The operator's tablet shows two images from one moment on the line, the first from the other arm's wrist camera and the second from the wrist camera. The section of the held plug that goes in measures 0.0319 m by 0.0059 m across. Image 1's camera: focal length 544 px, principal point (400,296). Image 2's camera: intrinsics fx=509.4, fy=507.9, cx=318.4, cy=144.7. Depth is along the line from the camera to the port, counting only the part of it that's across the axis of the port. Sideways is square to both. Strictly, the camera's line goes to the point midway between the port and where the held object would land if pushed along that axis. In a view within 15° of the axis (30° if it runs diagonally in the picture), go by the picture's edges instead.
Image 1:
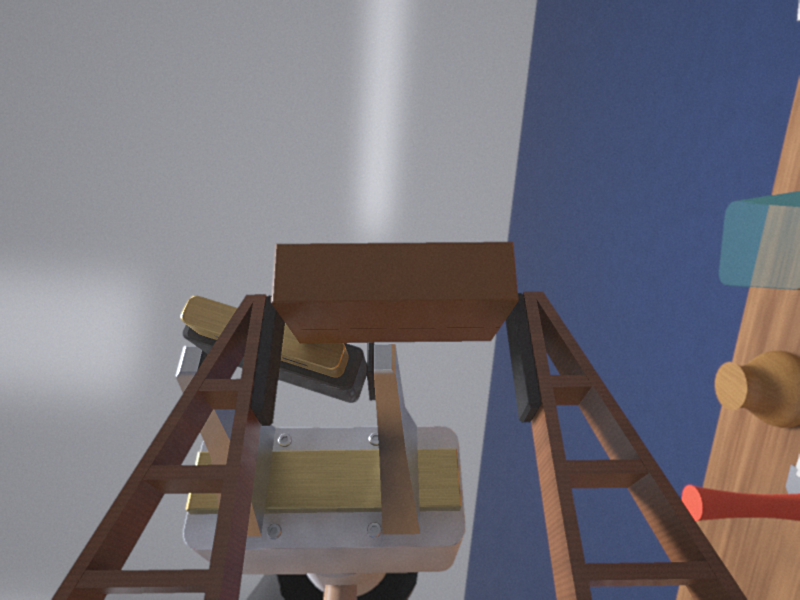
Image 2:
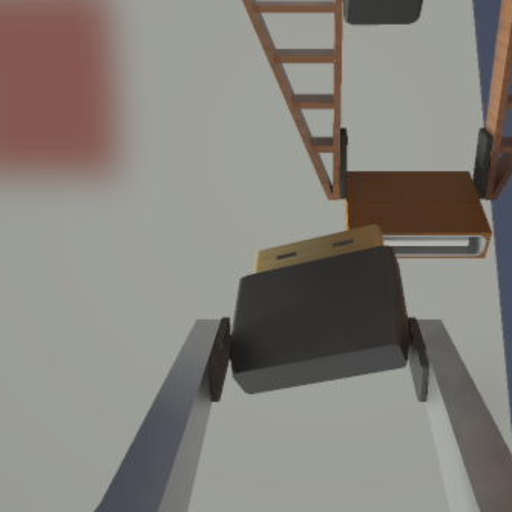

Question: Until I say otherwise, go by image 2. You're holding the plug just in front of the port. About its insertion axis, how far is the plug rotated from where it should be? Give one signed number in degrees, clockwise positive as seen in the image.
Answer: -18.3°
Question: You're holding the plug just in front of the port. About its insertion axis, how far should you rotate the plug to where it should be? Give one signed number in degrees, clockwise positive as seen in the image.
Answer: +18.3°
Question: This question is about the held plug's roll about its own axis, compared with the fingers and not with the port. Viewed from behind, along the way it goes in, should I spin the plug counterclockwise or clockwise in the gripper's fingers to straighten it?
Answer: clockwise
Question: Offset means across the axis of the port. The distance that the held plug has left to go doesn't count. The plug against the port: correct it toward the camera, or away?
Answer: away
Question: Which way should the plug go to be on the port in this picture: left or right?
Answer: right
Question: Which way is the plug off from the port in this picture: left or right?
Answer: left
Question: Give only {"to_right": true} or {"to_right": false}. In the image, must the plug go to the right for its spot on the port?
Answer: {"to_right": true}
